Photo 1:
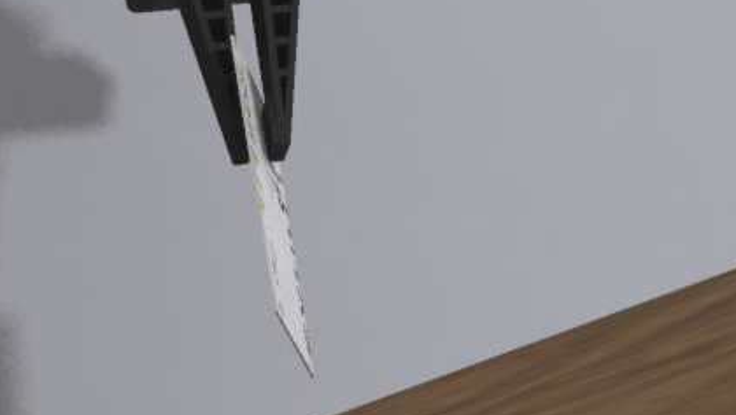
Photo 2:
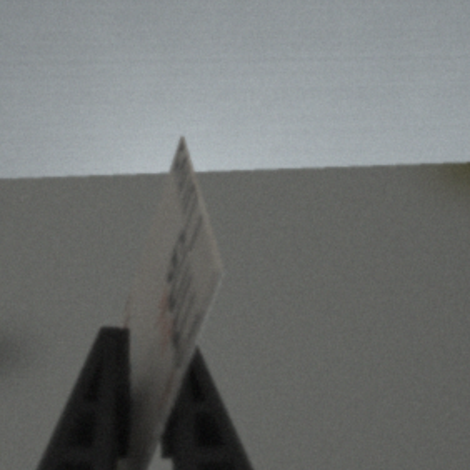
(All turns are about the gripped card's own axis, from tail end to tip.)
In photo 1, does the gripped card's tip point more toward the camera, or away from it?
toward

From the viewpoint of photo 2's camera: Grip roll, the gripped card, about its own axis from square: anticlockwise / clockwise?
clockwise
